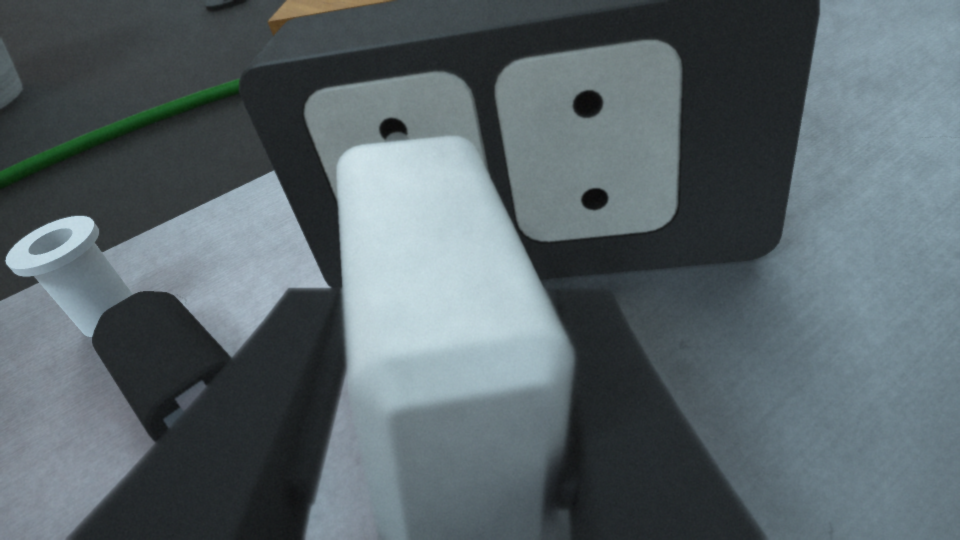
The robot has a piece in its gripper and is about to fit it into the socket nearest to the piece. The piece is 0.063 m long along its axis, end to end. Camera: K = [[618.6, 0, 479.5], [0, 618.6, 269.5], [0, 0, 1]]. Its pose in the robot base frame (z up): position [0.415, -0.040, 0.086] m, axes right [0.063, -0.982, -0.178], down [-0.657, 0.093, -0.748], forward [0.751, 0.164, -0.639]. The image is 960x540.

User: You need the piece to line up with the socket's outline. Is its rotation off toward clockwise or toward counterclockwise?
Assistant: It's off toward clockwise.
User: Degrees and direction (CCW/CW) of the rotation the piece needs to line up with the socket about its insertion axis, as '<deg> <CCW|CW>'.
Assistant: 10 CCW
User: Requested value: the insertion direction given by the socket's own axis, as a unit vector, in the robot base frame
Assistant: [1.00, 0.00, 0.00]
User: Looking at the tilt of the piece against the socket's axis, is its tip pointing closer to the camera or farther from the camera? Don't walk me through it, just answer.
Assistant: farther
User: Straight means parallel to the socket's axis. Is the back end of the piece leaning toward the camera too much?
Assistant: Yes
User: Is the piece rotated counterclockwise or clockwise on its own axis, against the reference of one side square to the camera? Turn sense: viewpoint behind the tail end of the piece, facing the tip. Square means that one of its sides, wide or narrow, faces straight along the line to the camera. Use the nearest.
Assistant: clockwise
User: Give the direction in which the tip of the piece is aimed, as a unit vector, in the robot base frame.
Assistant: [0.96, 0.28, -0.04]
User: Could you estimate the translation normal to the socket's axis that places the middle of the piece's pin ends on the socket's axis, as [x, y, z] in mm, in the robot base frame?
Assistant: [0.0, 0.0, -0.1]
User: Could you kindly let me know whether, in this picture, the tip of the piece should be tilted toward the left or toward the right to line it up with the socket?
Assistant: The tip should be tilted toward the right.
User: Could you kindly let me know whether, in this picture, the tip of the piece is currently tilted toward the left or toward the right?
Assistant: The tip is tilted toward the left.
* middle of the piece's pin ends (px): (402, 193)
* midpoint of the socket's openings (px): (407, 177)
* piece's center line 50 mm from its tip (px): (451, 406)
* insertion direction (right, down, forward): [0.06, -0.66, 0.75]
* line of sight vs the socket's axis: 34°
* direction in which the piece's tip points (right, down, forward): [-0.21, -0.58, 0.79]
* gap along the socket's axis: 5 mm
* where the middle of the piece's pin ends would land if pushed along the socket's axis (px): (407, 176)
